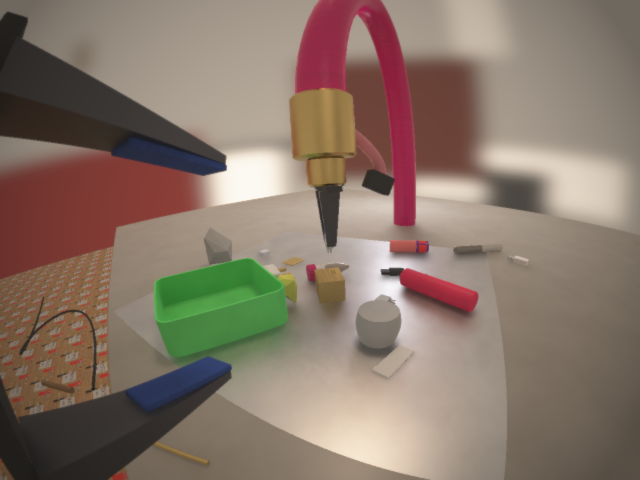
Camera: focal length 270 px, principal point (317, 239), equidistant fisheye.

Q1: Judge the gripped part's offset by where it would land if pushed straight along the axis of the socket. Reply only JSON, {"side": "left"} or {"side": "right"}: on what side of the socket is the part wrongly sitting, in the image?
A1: {"side": "left"}

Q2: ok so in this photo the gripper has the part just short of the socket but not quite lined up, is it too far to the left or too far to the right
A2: too far to the left
